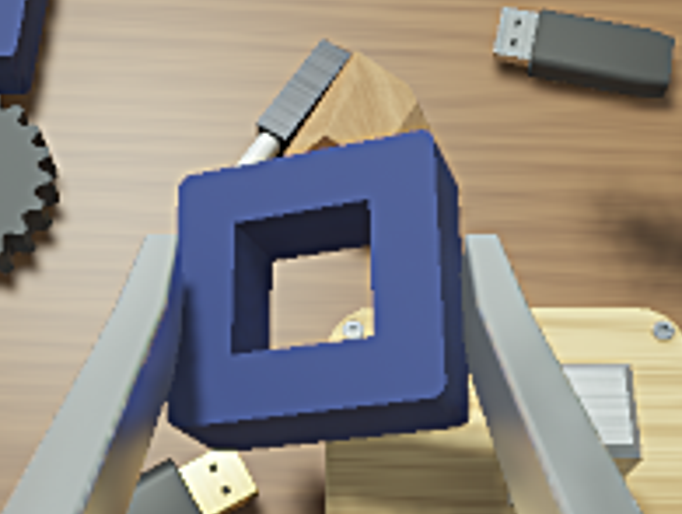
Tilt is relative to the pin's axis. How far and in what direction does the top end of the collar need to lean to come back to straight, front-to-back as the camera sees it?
8° away from the camera

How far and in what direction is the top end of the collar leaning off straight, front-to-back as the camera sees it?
8° toward the camera

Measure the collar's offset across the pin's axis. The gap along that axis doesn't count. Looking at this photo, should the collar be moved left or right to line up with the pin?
It should be moved right.

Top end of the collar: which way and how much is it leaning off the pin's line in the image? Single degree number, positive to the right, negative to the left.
-19°
